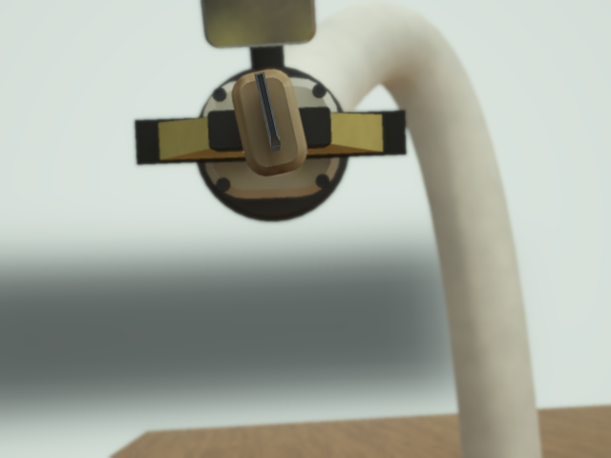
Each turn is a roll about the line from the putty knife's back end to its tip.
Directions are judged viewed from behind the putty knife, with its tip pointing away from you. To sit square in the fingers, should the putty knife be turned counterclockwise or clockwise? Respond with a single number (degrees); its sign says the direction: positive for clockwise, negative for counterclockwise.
-10.6

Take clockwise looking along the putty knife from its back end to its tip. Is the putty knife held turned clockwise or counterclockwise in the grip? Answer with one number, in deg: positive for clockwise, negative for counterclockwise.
10.6

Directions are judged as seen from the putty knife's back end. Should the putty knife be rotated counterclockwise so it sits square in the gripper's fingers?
Yes

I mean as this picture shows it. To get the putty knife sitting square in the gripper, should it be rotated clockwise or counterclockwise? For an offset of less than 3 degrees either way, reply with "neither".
Clockwise
